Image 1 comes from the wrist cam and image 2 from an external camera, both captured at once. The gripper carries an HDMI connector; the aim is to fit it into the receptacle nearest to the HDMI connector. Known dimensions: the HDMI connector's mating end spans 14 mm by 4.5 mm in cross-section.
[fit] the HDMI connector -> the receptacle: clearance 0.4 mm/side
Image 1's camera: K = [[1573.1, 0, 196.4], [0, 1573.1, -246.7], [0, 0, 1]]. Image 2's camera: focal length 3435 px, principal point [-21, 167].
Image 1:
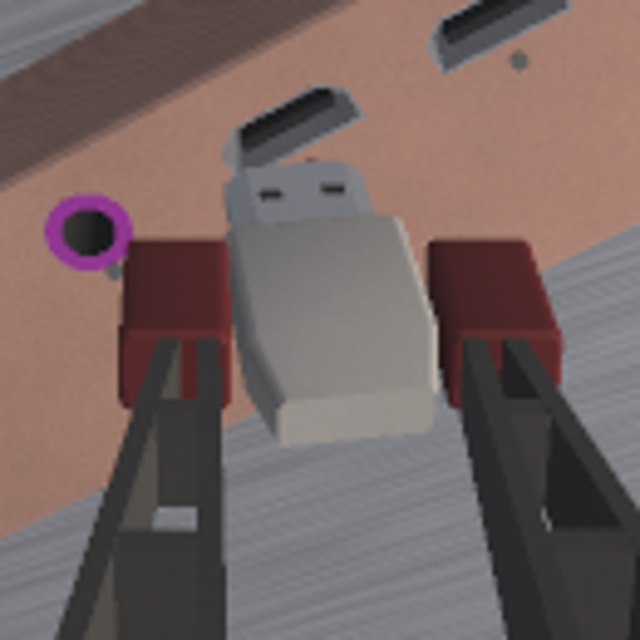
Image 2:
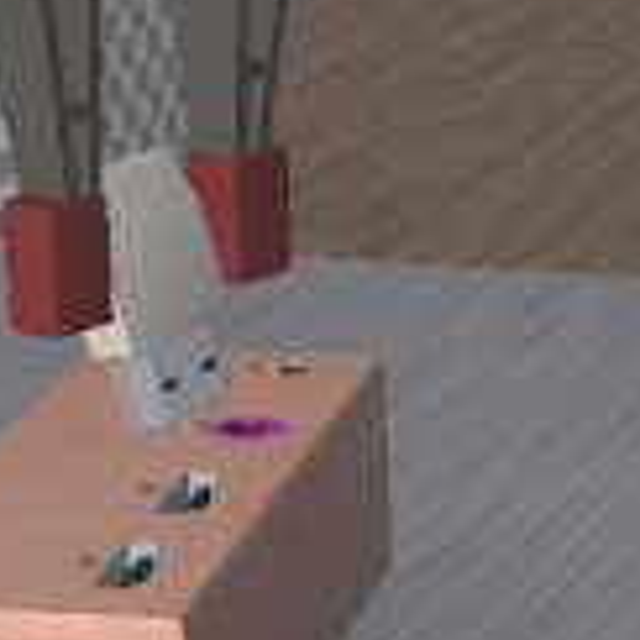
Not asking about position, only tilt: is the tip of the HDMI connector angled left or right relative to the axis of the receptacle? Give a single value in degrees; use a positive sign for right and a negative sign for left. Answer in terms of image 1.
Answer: -6
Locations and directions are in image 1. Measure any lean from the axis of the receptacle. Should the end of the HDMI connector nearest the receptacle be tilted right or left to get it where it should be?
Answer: right
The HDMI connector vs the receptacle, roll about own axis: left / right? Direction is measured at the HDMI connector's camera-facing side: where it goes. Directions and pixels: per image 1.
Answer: Right
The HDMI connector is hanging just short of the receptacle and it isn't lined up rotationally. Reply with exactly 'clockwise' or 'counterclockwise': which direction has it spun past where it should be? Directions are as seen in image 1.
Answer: clockwise
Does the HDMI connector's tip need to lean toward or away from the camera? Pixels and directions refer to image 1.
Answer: It needs to lean away from the camera.
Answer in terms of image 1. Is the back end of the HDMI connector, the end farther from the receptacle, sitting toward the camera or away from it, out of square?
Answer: Away from it
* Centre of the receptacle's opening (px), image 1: [287, 128]
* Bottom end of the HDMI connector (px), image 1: [292, 178]
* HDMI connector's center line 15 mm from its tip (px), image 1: [323, 293]
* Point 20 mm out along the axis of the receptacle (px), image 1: [299, 235]
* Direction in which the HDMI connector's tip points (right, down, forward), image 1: [-0.14, -0.47, 0.87]
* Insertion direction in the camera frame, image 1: [0.00, -0.28, 0.96]
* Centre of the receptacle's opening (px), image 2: [193, 493]
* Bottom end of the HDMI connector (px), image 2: [187, 411]
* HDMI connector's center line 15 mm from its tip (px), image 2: [148, 285]
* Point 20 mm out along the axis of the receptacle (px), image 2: [184, 321]
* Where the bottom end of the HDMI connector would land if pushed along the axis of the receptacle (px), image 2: [191, 492]
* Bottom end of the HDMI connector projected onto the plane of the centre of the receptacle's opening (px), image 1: [287, 130]
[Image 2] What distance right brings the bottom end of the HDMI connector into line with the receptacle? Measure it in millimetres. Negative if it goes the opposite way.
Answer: 0.2
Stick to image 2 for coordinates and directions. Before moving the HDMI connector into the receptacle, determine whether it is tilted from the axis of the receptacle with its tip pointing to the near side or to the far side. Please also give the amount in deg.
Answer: 3 degrees to the near side
